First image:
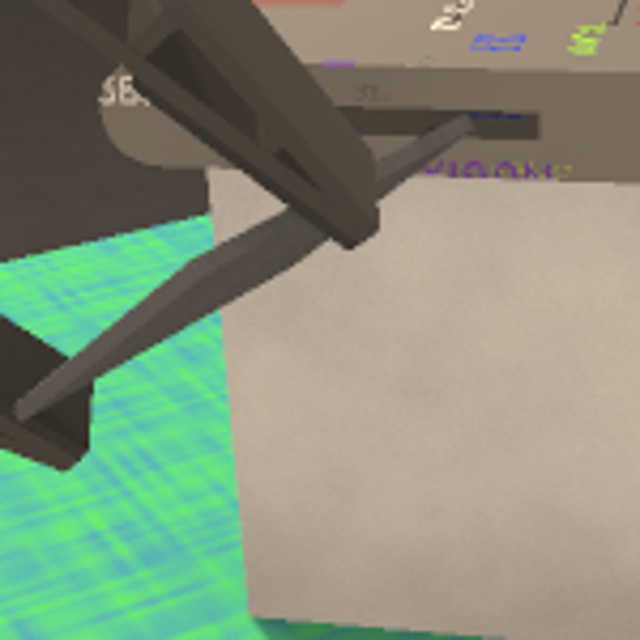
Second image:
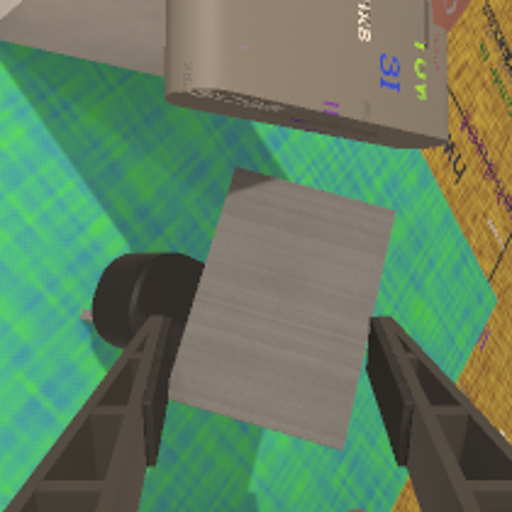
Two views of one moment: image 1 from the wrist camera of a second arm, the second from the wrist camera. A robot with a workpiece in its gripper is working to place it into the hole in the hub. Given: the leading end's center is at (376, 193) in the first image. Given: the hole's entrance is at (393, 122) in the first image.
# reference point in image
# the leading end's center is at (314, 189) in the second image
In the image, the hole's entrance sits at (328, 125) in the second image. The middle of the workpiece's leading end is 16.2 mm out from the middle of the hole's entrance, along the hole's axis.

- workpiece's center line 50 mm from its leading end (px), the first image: (158, 313)
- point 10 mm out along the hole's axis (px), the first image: (379, 143)
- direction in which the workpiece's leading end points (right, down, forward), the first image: [0.54, -0.38, 0.75]
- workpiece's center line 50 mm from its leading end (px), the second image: (265, 376)
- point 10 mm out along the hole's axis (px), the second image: (328, 163)
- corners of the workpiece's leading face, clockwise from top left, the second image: (235, 166), (395, 210), (393, 213), (235, 169)
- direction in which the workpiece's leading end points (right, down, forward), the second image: [0.27, -0.91, 0.30]
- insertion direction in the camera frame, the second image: [0.00, -1.00, 0.07]
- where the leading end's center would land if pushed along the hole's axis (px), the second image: (314, 129)
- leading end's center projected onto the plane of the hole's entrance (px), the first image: (399, 156)

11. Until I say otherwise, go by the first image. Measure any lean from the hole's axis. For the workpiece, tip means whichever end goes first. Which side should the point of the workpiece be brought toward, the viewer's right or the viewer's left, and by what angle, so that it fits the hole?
The viewer's left, 21°

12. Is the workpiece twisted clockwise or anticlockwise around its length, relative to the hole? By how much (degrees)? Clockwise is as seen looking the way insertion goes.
anticlockwise, 39°

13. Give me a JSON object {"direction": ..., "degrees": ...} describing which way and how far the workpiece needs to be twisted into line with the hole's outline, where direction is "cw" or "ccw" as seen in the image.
{"direction": "cw", "degrees": 39}

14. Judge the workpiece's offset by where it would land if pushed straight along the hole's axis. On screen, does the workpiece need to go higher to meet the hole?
Yes
